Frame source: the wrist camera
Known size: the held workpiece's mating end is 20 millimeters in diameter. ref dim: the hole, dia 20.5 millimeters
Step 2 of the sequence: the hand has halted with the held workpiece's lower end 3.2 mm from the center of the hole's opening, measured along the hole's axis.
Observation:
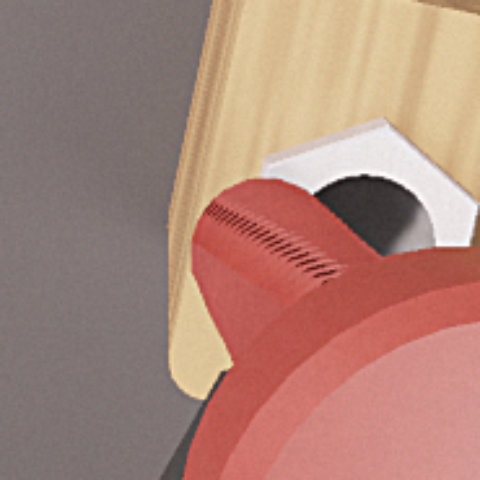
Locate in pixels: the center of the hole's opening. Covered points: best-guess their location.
(362,246)
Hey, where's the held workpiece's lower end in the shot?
(263,248)
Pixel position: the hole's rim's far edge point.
(383,313)
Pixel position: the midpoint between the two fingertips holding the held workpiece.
(405,377)
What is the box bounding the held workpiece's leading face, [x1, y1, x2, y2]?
[195, 182, 329, 313]
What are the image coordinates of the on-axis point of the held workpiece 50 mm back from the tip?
(322,330)
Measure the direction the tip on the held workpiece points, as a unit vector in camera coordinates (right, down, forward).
[-0.30, -0.10, 0.95]
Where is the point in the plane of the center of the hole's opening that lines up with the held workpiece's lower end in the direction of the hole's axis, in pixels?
(261,241)
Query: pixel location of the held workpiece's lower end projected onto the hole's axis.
(364,252)
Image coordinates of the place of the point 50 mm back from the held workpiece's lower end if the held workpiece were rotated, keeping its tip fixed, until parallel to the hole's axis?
(290,376)
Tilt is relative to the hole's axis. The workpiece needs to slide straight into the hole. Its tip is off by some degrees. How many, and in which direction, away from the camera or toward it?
4 degrees, away from the camera.
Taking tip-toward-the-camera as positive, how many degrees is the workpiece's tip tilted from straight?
-4 degrees
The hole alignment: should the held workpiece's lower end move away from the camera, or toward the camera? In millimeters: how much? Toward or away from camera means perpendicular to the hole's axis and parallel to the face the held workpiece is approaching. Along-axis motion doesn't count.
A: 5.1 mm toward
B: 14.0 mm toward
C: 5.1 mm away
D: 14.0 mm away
C
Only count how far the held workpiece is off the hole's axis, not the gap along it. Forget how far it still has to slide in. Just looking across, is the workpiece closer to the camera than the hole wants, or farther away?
closer
